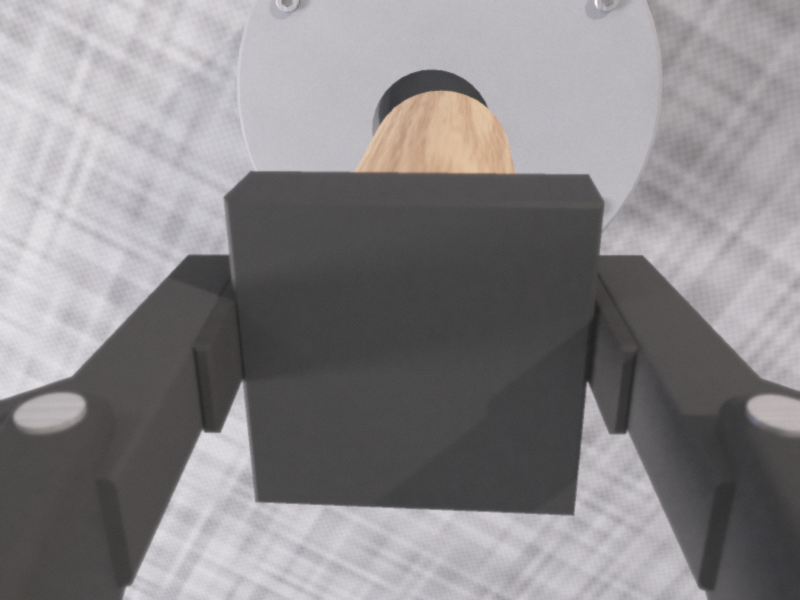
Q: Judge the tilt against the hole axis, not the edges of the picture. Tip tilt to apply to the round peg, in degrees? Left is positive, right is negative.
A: -2°
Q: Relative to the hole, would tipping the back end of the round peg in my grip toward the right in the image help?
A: No
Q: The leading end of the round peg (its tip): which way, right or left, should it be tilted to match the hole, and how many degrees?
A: Right, 2°
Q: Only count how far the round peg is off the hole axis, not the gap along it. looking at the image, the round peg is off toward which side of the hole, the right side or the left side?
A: the right side
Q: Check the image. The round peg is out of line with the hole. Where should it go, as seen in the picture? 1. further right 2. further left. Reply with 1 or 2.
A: 2
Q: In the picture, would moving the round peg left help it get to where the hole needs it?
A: Yes
